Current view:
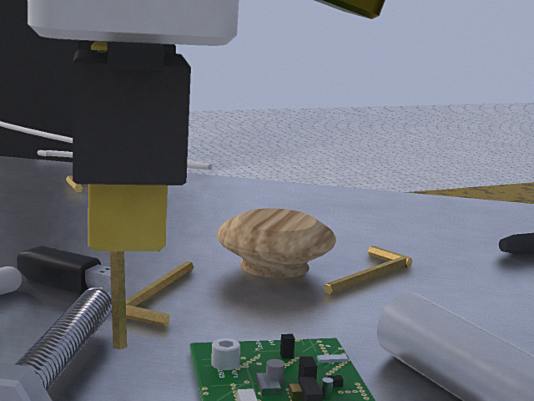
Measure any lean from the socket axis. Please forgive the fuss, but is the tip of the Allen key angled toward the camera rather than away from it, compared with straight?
Yes

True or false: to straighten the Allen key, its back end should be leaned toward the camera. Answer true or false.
true

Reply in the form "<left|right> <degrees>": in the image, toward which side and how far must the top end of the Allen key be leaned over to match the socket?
right 2

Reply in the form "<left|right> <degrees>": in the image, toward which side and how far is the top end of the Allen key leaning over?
left 2

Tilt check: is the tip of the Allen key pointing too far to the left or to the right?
right

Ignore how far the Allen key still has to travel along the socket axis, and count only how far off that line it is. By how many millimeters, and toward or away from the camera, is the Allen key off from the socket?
3.3 mm toward the camera.

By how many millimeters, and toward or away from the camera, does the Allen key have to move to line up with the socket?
3.3 mm away from the camera.

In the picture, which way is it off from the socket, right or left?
left
